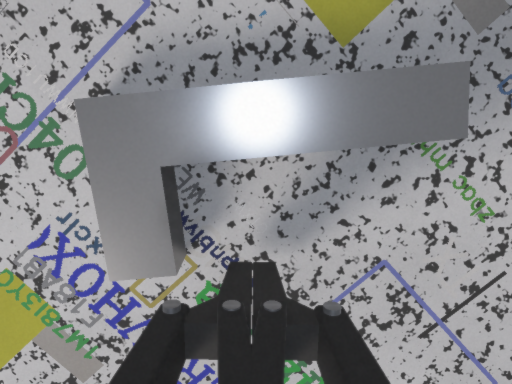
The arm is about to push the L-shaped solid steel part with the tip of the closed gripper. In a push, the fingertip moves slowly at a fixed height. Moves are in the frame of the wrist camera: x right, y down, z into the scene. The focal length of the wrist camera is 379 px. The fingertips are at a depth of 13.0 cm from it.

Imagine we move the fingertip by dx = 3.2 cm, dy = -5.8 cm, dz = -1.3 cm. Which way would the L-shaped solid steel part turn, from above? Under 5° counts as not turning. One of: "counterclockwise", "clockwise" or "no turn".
counterclockwise
